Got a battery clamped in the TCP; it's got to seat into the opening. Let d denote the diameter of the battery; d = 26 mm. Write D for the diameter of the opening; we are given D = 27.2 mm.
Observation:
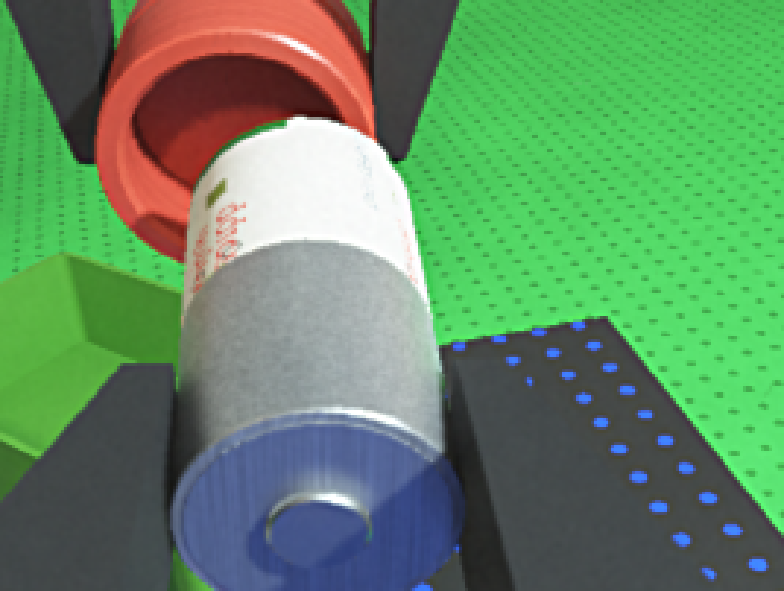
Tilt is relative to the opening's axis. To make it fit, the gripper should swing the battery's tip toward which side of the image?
Right
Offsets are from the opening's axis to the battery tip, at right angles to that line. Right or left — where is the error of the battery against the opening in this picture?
Right
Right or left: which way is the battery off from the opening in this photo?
It's off to the right.
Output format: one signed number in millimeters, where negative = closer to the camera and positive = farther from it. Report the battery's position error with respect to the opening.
3
